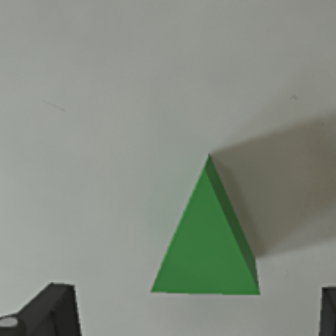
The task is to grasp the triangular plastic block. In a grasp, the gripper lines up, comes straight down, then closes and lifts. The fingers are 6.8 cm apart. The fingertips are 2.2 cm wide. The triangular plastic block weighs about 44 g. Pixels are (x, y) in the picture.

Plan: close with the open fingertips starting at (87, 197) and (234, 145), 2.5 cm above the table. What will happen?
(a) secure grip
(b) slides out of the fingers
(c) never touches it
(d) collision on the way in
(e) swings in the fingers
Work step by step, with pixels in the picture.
Way in: clear.
The fingers overlap it by 1.4 cm from their tips.
Width at the pads: 0.6 cm
Once gripped, the pads press on it about 25° from head-on.
Weight: about 44 g
Center of mass: (206, 238), 3.1 cm horizontally from the middle of where it's gripped
The pads can hold that.
Answer: a
